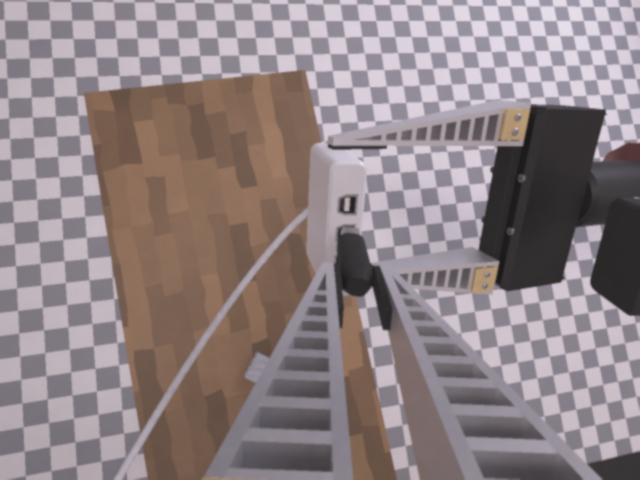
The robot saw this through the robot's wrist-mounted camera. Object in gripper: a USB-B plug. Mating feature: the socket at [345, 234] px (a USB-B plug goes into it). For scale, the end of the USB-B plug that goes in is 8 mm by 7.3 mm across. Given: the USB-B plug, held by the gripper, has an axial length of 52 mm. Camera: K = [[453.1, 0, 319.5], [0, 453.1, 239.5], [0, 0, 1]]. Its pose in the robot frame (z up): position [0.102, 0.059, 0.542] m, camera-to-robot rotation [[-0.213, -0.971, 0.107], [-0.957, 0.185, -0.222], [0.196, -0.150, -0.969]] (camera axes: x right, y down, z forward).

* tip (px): (348, 235)
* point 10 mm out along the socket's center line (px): (350, 241)
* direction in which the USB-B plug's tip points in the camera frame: [0.00, -0.34, 0.94]
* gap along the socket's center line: 15.8 mm
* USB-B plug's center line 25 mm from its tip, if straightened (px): (364, 257)
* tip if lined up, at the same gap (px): (353, 246)
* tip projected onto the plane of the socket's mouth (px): (340, 223)
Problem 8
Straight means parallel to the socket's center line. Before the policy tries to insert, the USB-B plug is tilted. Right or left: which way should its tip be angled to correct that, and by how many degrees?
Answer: Left, 11 degrees
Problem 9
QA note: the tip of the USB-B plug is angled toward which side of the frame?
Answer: Right
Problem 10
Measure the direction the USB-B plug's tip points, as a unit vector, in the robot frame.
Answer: [0.43, -0.28, -0.86]
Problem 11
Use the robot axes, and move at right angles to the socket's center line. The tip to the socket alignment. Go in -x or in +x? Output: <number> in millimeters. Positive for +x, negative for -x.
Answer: -4.9
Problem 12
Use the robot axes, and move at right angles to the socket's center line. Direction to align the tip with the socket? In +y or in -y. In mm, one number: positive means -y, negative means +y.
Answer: 1.9
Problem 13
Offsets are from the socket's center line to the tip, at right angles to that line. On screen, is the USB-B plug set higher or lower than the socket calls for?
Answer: higher
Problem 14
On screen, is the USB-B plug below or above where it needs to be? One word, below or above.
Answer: above
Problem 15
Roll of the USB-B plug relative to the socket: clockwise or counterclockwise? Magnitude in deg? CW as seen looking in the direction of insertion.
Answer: 5° clockwise
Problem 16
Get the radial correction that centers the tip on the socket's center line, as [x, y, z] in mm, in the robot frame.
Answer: [-4.9, -1.9, -2.5]
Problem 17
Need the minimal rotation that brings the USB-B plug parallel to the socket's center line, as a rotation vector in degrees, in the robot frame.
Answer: [10, -2, 5]
